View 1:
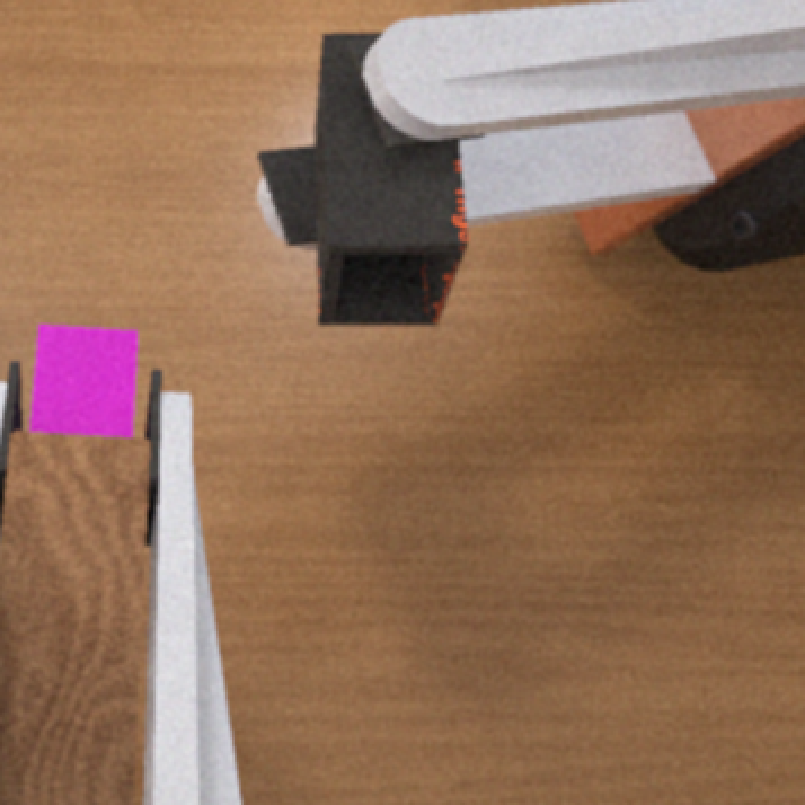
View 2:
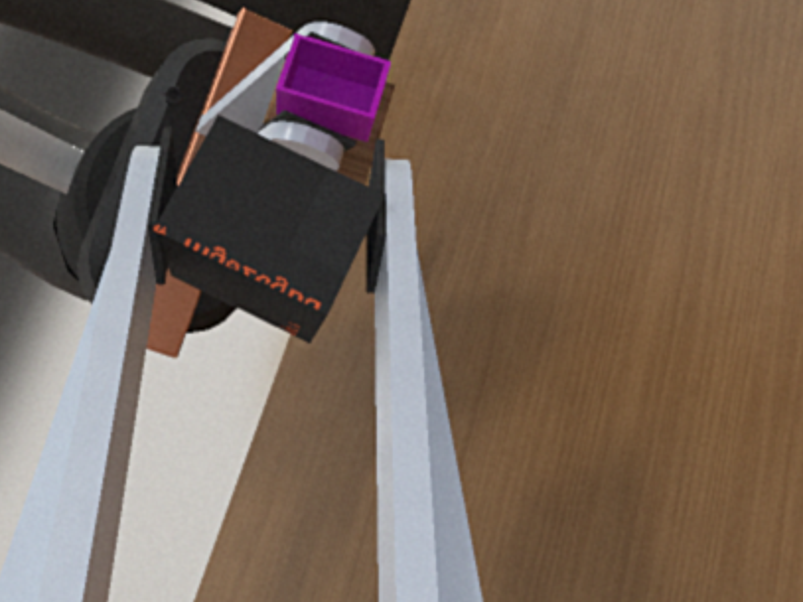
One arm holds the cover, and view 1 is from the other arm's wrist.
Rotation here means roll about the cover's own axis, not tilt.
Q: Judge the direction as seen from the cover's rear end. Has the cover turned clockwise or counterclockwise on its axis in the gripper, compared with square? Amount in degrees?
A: clockwise, 23°

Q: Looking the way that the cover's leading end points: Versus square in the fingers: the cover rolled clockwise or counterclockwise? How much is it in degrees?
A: clockwise, 23°

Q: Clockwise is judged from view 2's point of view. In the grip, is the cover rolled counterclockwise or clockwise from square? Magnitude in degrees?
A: clockwise, 23°

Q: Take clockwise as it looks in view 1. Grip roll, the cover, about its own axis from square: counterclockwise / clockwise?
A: counterclockwise

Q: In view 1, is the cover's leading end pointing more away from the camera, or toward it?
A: toward
